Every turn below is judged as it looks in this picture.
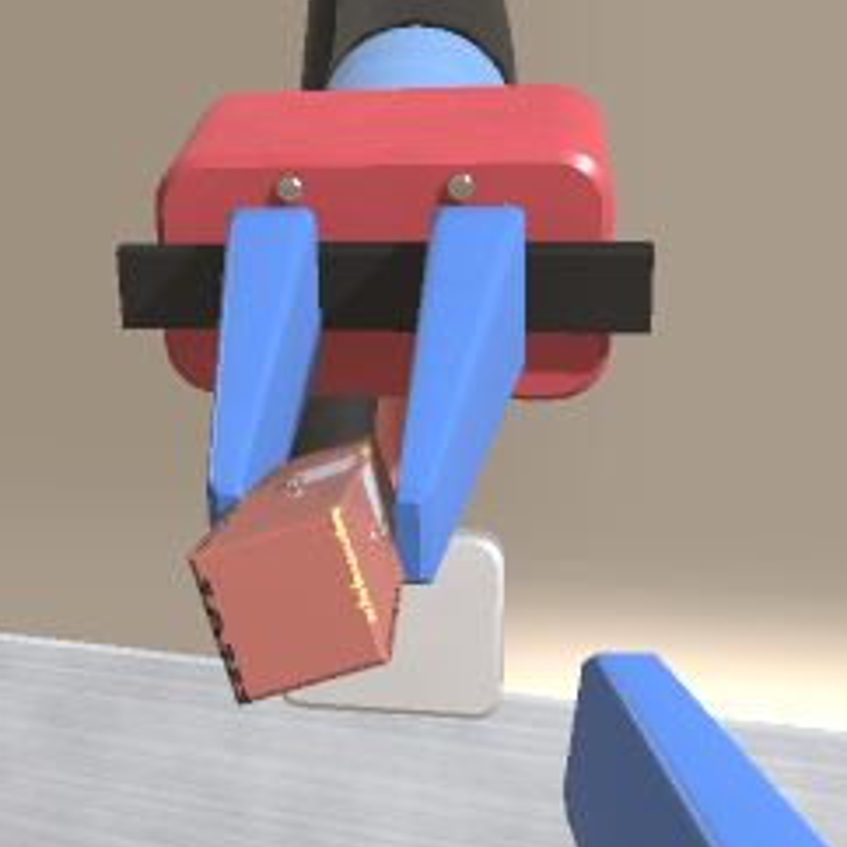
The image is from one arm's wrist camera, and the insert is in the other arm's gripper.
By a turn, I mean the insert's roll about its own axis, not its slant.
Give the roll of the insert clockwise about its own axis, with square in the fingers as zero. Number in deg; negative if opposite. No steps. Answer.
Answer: -19
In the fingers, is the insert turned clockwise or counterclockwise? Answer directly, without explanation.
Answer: counterclockwise
